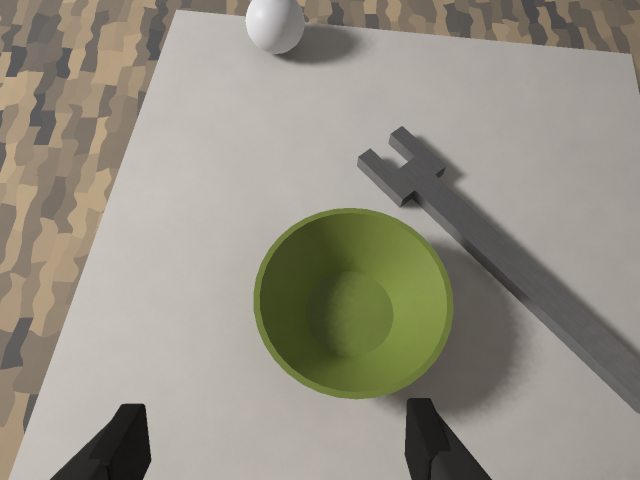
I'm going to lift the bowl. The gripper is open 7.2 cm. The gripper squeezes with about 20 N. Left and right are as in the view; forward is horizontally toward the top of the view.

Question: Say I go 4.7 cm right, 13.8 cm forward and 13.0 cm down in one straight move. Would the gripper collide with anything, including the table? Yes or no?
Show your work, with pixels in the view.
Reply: Path of the gripper's tip: (277, 430) to (372, 216)
Height above the table: 14.2 cm to 1.2 cm
After 15.1 cm, a finger hits the bowl at (430, 255).
Answer: Yes
